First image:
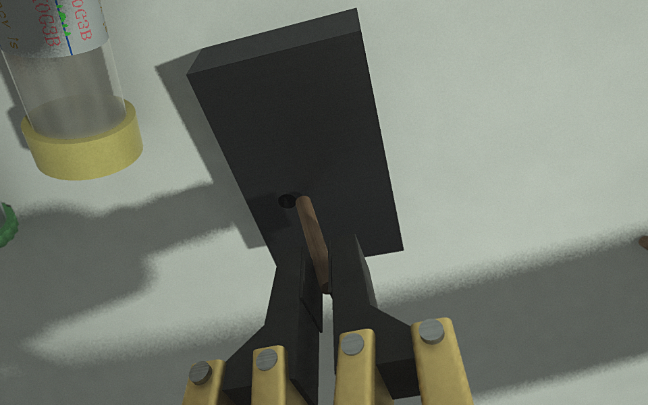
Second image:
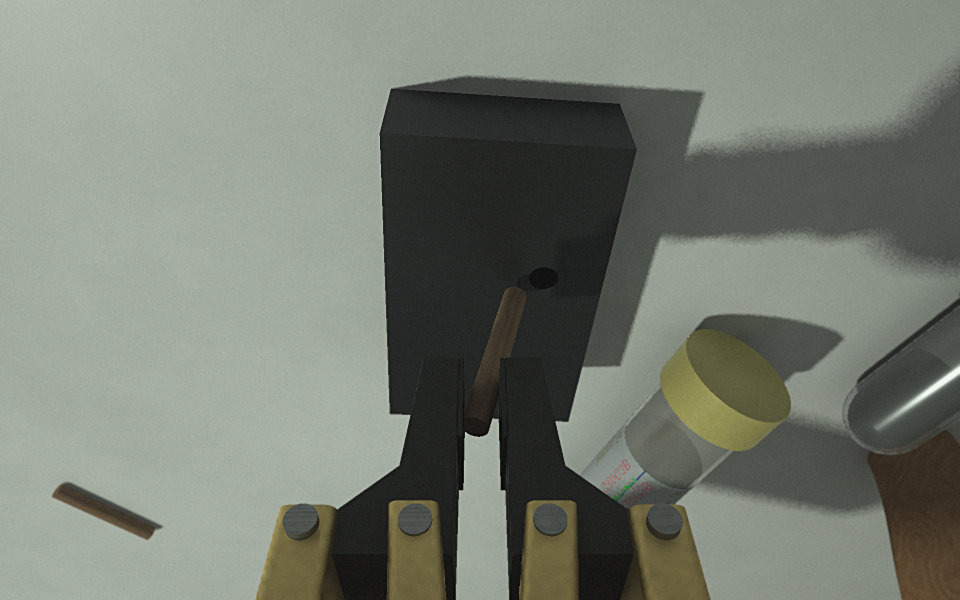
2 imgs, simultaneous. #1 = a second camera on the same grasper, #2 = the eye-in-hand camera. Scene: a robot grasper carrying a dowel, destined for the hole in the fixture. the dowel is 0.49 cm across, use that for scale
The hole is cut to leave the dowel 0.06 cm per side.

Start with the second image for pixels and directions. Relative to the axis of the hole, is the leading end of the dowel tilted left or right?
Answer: Right
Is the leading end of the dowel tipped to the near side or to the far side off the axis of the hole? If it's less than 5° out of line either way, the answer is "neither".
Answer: neither
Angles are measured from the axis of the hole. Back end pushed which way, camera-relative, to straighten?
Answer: Away from the camera.
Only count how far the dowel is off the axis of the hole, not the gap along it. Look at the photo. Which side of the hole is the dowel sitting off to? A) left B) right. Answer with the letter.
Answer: A
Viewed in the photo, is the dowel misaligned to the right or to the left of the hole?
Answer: Left
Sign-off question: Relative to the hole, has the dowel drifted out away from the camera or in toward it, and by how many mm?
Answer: Out away from the camera, 0.6 mm
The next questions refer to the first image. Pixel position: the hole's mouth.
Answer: (287, 201)
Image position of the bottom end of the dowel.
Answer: (303, 202)
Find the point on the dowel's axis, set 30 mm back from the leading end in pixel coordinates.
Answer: (324, 269)
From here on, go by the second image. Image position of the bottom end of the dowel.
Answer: (515, 296)
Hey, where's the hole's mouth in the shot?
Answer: (543, 279)
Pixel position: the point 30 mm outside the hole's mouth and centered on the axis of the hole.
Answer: (555, 384)
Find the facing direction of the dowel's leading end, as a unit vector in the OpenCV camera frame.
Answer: [0.23, -0.61, 0.76]
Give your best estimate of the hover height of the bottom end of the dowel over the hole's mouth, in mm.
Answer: 4.0 mm
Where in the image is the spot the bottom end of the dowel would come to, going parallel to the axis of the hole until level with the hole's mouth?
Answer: (514, 283)
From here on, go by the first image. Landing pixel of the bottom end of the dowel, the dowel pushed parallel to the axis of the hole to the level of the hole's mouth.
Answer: (303, 194)
